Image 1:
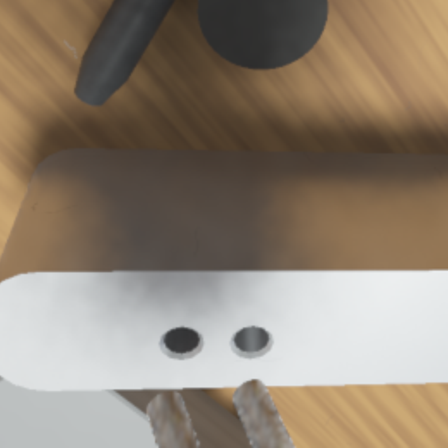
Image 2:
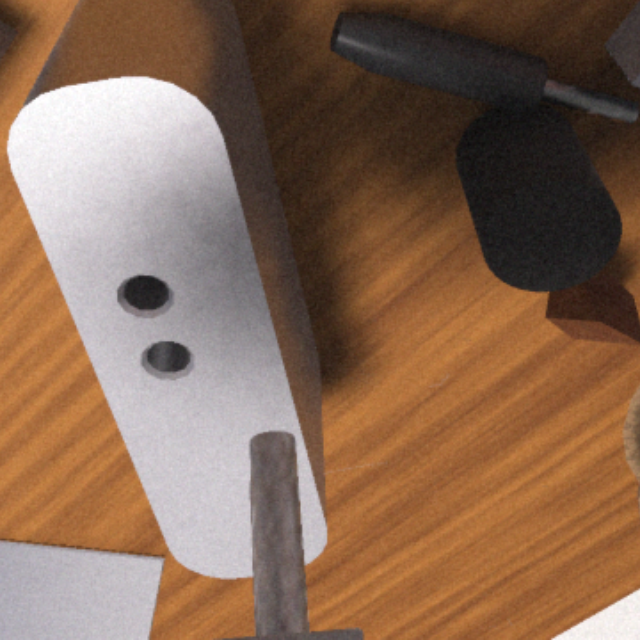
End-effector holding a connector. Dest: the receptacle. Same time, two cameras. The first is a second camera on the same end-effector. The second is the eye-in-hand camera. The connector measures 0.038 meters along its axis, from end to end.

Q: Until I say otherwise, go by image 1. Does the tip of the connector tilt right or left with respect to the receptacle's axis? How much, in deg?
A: left, 19°
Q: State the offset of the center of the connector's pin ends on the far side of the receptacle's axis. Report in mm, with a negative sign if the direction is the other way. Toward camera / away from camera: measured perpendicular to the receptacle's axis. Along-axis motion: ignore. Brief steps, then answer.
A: Image 1: tip at (207, 398), receptacle at (216, 343)
Image 2: tip at (271, 461), receptacle at (156, 329)
Let g be the gap along the axis, d the offset away from image 1's camera, and s the offset to the right in image 1
s ≈ -1.3 mm
In image 1 it looks 6.8 mm out along the axis: 0.73 g + 0.69 d = 6.8
In image 2 it looks 14.8 mm across the axis (right is positive): -0.91 d + 0.41 s = 14.8
Solving: g = 25.2 mm, d = -16.8 mm
Answer: -16.8
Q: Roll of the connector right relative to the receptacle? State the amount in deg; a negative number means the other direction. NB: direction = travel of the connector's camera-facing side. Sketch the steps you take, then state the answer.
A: Across its tip, its midline runs from (147, 407) to (263, 390)
Matched to the receptacle, that would run from (146, 417) to (265, 380)
So it's rolled about 12° right
Answer: 12
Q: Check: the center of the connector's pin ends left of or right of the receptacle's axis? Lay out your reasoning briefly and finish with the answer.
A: Tip at (207, 398), receptacle at (216, 343)
Gap along the axis ≈ 25.3 mm
Pushed straight in, it lands at (210, 266)
Its miss has a component of 7.7 px left
Scale that way ≈ 6.01 px/mm
Offset = 7.7 / 6.01 = 1.3 mm
Answer: left
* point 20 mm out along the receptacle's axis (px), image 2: (135, 451)
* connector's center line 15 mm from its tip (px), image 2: (279, 615)
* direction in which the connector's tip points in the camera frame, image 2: [-0.08, -0.74, 0.66]
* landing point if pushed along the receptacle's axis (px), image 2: (274, 302)
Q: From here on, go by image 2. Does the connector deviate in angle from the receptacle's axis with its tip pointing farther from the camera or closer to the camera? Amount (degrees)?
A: closer, 18°
